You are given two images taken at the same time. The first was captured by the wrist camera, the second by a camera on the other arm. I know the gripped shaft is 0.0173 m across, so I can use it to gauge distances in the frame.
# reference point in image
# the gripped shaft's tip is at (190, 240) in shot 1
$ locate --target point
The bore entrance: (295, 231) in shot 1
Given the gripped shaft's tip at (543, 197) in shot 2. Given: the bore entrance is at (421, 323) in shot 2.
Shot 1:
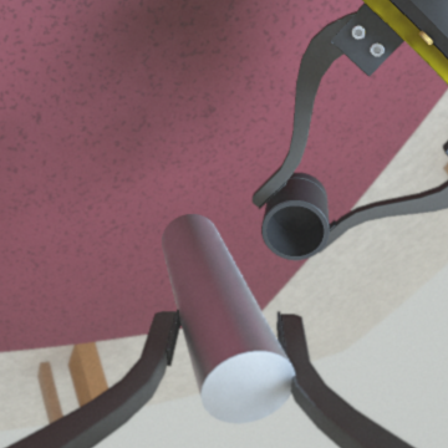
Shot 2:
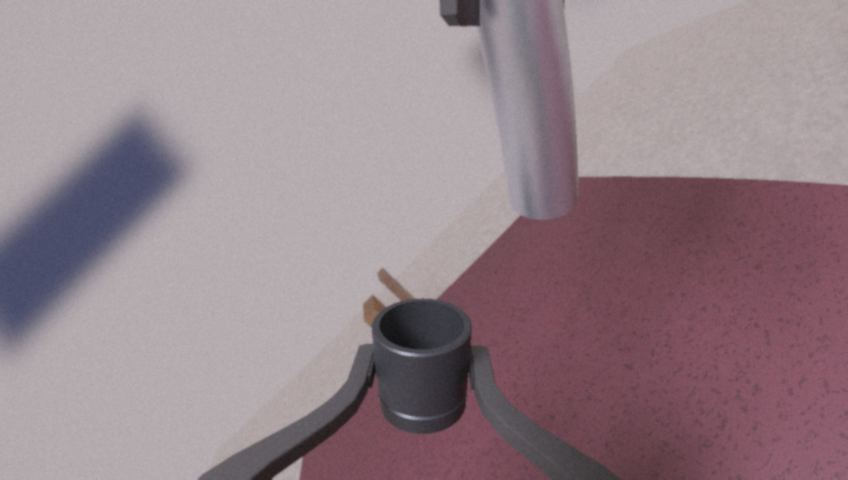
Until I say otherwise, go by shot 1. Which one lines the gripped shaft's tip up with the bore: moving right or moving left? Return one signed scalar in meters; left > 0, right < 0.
-0.0321
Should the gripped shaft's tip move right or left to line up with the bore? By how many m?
right, 0.0321 m
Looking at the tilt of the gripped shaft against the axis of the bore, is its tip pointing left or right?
left
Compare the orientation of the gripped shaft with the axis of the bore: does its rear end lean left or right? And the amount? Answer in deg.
right, 21°
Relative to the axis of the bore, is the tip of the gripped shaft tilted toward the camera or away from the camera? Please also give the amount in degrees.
away, 11°
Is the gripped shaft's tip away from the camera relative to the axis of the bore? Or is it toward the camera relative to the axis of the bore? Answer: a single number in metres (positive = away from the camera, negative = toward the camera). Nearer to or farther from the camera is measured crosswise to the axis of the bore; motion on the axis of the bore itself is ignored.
-0.0027
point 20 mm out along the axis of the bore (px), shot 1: (292, 261)
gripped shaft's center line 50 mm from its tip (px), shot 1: (228, 337)
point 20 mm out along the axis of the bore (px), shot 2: (420, 246)
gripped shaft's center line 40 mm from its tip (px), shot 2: (522, 33)
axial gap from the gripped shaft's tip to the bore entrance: 0.0281 m
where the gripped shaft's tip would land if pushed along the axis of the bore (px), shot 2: (532, 296)
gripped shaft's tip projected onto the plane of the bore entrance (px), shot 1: (209, 201)
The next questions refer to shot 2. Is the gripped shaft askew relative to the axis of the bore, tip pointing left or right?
right
